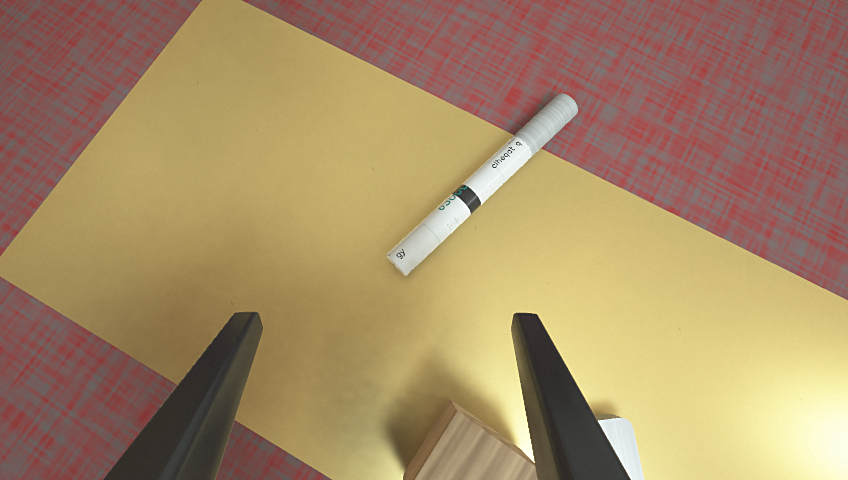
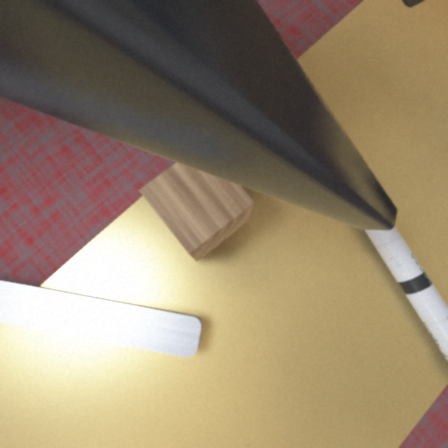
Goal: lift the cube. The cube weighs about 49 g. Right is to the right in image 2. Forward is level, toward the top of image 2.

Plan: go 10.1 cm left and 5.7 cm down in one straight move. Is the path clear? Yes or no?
Yes
